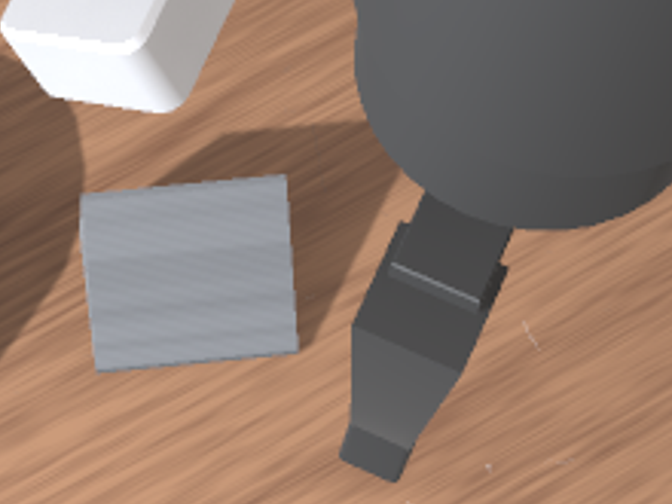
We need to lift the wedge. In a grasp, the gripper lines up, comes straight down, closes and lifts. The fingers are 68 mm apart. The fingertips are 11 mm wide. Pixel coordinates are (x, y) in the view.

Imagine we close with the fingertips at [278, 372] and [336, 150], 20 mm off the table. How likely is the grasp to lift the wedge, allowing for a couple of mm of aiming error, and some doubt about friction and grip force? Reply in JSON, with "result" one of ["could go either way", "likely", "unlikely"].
{"result": "unlikely"}
